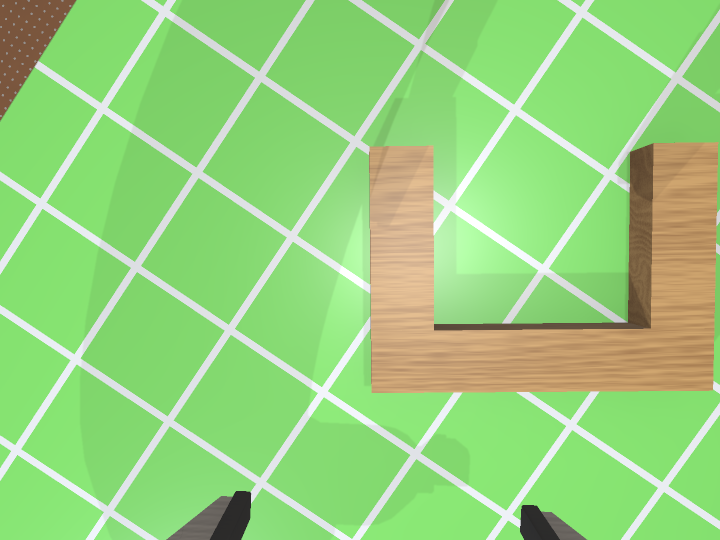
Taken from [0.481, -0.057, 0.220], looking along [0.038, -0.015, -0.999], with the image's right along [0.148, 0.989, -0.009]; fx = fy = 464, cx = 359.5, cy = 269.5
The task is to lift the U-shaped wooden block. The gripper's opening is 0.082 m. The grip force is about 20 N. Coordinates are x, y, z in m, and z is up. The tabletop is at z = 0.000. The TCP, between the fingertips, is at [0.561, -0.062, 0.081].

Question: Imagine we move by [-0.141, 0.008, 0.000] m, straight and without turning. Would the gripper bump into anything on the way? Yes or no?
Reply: No

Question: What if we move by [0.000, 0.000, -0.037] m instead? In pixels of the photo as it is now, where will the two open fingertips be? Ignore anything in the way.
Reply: [274, 452] and [487, 462]

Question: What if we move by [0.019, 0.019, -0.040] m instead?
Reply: [331, 489] and [541, 499]
